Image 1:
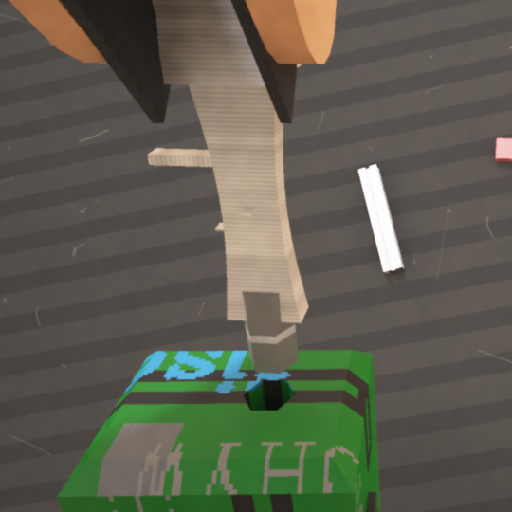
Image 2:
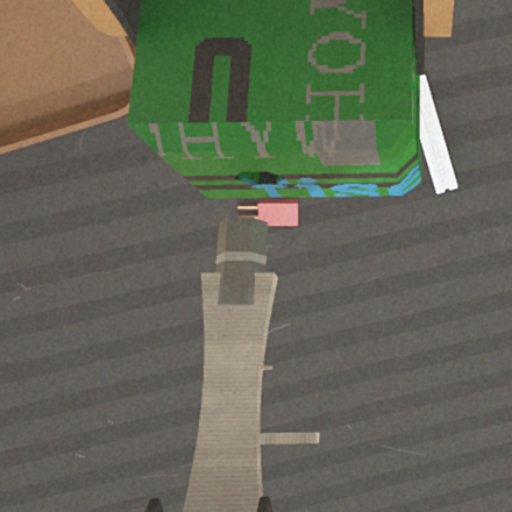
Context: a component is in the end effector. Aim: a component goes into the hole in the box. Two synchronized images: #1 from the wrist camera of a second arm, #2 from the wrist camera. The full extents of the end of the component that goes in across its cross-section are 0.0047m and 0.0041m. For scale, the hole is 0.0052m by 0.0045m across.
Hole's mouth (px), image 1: (269, 394)
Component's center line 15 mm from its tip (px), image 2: (233, 379)
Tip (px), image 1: (274, 360)
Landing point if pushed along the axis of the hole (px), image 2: (247, 177)
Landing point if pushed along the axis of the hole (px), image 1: (279, 397)
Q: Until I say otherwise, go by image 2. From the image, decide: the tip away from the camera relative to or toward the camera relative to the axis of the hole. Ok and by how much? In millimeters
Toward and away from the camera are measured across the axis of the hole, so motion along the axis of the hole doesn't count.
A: 0 mm
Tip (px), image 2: (243, 221)
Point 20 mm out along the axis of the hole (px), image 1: (243, 211)
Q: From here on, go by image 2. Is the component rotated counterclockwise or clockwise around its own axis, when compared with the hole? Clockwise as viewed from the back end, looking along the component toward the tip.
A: Clockwise
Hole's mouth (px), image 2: (259, 178)
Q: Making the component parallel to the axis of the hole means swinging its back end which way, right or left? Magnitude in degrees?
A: 0 degrees
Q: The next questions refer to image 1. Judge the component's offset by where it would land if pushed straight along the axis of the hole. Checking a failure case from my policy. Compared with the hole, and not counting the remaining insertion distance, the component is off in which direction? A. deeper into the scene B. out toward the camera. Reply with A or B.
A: B
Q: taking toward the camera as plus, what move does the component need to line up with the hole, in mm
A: -1 mm
